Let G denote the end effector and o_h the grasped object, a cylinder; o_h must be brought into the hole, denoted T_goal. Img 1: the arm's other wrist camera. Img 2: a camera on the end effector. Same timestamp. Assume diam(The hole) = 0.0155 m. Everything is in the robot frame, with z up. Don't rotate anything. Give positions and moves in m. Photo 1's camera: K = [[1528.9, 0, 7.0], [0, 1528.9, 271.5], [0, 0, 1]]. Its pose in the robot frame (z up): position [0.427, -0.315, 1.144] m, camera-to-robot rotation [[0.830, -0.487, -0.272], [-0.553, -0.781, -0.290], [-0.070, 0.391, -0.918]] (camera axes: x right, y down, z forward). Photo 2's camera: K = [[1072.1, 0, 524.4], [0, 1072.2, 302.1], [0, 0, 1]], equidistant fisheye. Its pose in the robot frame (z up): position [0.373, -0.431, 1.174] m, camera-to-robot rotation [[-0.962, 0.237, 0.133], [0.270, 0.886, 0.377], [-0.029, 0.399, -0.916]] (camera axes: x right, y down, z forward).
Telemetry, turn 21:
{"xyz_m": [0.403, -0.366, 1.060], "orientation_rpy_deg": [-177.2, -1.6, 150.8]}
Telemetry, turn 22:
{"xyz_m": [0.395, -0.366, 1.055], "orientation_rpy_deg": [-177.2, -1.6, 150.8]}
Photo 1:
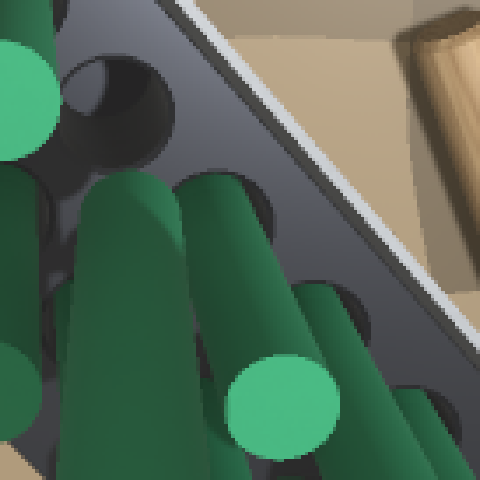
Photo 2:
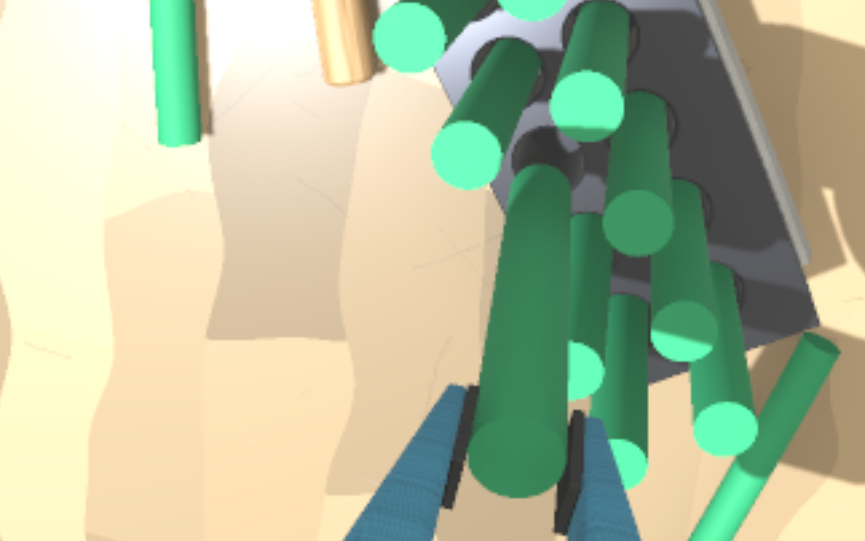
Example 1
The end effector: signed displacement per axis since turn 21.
[-0.008, 0.000, -0.005]

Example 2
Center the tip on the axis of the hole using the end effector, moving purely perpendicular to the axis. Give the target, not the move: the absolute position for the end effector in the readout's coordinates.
[0.397, -0.362, 1.055]

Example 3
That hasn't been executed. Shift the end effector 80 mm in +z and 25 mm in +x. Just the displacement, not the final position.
[0.025, 0.000, 0.080]
